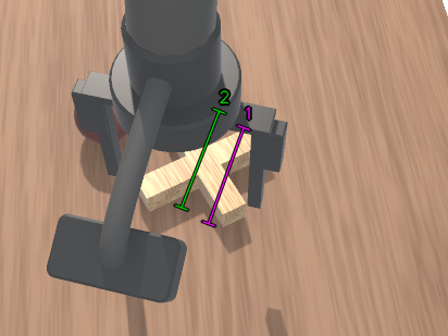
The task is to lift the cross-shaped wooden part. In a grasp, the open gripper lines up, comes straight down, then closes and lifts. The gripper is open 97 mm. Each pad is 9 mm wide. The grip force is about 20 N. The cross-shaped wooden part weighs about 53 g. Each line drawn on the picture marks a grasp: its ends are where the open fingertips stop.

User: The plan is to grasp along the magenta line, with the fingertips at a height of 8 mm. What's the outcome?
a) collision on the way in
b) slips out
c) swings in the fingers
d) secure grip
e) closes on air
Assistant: d
